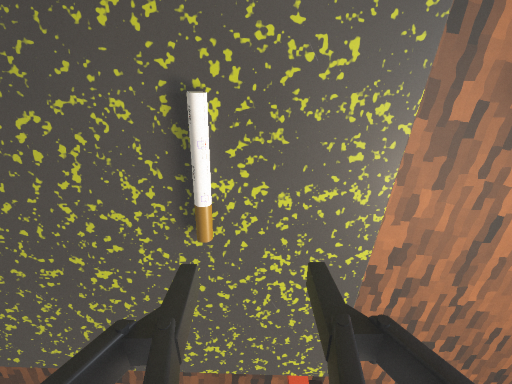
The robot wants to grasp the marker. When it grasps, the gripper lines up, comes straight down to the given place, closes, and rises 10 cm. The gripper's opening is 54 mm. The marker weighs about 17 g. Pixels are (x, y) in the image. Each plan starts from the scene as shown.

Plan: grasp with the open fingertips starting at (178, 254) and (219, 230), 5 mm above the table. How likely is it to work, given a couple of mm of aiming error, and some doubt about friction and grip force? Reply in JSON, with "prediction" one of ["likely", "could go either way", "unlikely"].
{"prediction": "unlikely"}

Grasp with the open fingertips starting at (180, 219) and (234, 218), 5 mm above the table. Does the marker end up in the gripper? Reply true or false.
true

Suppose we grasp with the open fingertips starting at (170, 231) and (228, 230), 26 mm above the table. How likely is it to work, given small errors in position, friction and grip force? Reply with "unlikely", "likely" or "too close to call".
unlikely

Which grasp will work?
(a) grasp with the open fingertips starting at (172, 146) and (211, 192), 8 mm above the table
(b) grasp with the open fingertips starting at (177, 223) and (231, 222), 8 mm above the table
(b)

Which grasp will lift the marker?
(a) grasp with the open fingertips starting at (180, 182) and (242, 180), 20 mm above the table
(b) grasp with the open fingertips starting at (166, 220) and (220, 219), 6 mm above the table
(b)

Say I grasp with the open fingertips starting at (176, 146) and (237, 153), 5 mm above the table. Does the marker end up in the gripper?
Yes.

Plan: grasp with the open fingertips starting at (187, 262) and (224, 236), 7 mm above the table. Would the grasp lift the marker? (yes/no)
no

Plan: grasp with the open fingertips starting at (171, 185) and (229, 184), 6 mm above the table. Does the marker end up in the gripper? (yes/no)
yes
